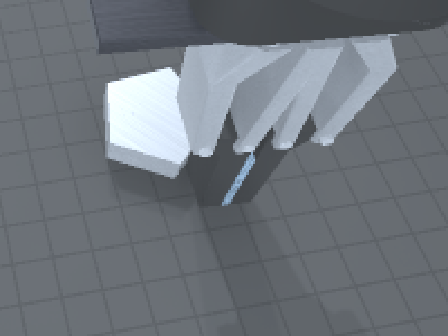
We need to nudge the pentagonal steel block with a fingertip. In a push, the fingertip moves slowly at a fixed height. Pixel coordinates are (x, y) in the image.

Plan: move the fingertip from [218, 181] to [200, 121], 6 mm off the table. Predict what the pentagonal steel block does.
It slides, and turns counterclockwise by about 30° (seen from above).
